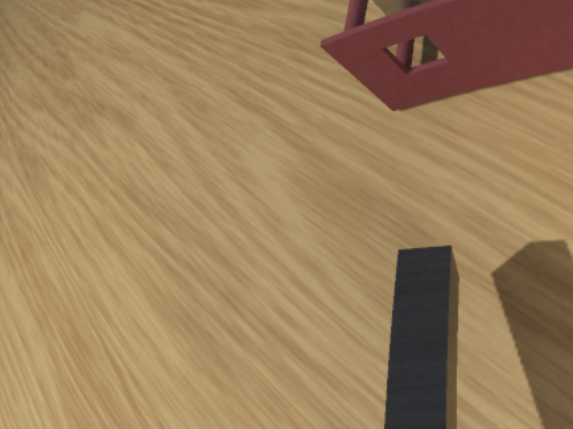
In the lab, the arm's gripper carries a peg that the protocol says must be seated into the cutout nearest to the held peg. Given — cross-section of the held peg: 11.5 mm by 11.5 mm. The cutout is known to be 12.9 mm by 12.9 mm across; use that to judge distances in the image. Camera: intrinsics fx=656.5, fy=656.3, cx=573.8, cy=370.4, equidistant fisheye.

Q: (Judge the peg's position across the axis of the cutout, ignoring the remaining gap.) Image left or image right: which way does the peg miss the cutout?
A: Image right

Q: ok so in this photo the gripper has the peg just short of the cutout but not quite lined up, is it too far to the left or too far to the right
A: too far to the right

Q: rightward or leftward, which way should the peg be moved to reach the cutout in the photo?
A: leftward

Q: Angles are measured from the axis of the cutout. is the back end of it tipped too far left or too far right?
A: left

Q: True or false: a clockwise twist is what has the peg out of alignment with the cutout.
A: True

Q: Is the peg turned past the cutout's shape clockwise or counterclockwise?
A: clockwise

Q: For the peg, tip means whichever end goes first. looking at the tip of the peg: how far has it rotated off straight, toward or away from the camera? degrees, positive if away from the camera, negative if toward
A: +17°

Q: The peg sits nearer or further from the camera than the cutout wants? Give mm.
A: Nearer, 3.7 mm.

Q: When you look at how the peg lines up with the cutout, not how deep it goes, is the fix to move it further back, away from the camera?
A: Yes
